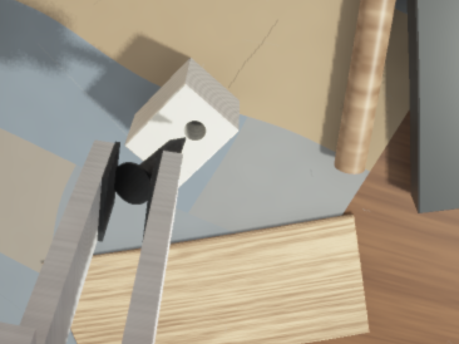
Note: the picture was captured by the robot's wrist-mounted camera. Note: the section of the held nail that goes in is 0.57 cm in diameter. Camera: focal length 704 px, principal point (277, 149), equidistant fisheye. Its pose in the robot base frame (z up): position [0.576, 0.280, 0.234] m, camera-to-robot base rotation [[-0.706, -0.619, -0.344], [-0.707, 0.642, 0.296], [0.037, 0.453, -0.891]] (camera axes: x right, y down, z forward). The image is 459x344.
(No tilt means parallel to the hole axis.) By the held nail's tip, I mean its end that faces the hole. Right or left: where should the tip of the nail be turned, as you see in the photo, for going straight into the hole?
left

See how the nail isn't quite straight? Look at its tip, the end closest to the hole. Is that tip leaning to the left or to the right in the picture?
Right

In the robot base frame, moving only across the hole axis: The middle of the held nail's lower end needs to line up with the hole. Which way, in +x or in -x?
-x

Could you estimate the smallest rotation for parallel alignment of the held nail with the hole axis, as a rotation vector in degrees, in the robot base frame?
[11, -17, 0]

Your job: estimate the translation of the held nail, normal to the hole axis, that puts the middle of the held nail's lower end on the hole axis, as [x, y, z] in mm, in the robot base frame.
[-2.3, -1.4, 0.0]

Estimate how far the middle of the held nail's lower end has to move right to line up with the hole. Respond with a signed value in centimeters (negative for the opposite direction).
0.3

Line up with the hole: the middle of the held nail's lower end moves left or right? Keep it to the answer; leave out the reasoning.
right

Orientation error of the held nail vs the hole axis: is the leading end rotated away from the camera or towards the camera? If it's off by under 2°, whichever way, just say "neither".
neither
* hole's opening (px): (194, 130)
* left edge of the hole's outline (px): (183, 128)
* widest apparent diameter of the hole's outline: 22 px
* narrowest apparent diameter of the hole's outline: 20 px
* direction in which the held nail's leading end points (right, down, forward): [0.30, -0.37, 0.88]
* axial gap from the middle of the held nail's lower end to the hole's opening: 0.7 cm
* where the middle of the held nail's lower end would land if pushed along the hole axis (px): (186, 129)
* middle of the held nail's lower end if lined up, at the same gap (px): (193, 139)
